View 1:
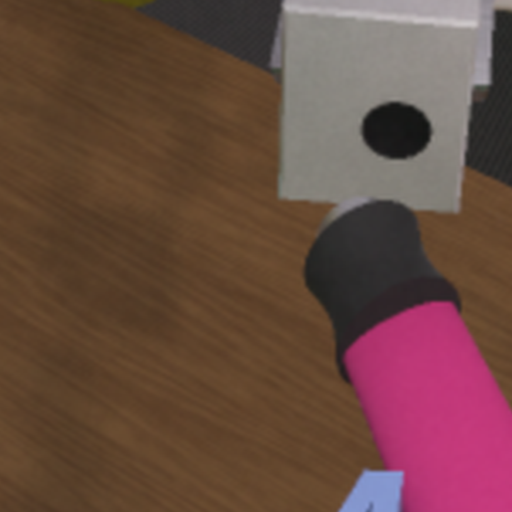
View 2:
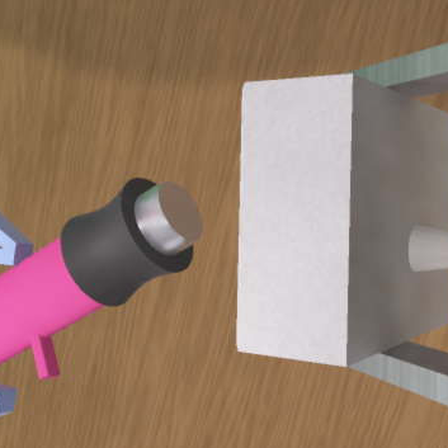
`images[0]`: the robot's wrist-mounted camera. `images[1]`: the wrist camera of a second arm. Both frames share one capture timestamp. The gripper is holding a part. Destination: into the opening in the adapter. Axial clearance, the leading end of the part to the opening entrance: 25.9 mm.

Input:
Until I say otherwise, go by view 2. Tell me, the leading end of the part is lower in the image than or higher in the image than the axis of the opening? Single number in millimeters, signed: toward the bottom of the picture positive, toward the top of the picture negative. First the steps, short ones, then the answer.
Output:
Leading end at (181, 210), opening at (317, 243)
Gap along the axis ≈ 25.9 mm
Pushed straight in, it lands at (311, 214)
Its miss has a component of 28.9 px toward the top of the picture
Scale that way ≈ 6.17 px/mm
Offset = 28.9 / 6.17 = 4.7 mm
Answer: -4.7
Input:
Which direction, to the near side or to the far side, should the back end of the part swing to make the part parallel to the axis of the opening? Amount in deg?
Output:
1° to the far side
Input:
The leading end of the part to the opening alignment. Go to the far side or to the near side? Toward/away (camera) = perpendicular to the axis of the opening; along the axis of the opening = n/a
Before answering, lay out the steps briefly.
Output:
View 2: leading end at (181, 210), opening at (317, 243)
View 1: leading end at (351, 227), opening at (396, 131)
Let g be the gap along the axis, d the offset away from view 2's camera, and s the offset downward in view 2
s ≈ -4.7 mm
In view 2 it looks 24.6 mm out along the axis: 0.9 g - 0.43 d - 0.01 s = 24.6
In view 1 it looks 15.3 mm out along the axis: 0.66 g + 0.75 d - 0.07 s = 15.3
Solving: g = 25.9 mm, d = -2.8 mm
Answer: Far side
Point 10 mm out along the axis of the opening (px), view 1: (390, 169)
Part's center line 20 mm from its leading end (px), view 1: (397, 327)
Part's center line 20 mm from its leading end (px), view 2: (103, 257)
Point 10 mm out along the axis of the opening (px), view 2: (264, 240)
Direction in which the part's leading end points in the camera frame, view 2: [0.78, -0.45, -0.44]
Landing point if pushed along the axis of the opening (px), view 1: (372, 118)
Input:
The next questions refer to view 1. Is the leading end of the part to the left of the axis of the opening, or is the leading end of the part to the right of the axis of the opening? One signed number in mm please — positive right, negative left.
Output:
-5.0
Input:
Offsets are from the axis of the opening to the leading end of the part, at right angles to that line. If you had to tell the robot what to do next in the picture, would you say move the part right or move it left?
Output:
I'd say move it right.
